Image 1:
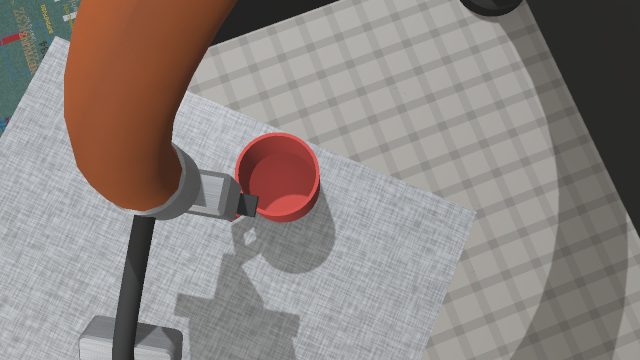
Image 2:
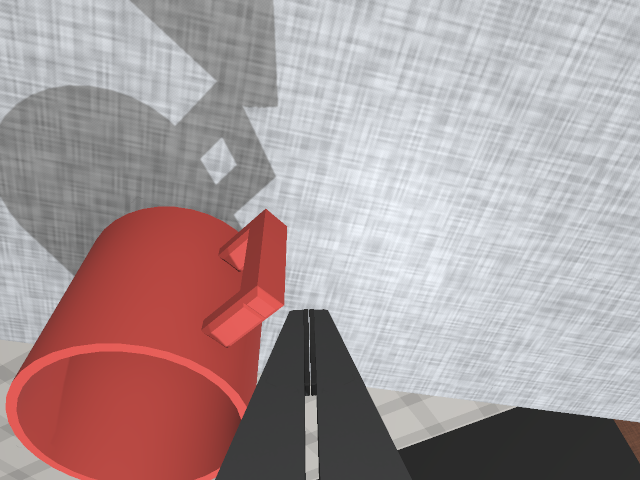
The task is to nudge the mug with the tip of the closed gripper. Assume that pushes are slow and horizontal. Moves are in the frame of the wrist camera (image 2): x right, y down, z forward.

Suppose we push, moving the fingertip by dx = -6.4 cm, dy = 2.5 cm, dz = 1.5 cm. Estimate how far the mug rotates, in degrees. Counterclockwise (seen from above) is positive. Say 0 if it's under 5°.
25

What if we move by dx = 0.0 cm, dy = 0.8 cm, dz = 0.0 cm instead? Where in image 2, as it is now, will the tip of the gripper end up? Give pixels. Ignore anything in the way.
(308, 339)

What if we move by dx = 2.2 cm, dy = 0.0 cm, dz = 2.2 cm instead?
(370, 305)

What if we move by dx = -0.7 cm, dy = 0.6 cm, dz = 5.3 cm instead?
(294, 310)

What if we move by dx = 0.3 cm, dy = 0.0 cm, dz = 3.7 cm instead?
(317, 301)

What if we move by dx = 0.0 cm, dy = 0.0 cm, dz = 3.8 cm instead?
(310, 300)

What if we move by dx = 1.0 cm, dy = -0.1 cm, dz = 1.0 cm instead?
(337, 307)

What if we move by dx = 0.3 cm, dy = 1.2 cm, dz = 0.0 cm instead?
(317, 352)

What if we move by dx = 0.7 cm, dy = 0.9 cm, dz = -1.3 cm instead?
(330, 350)
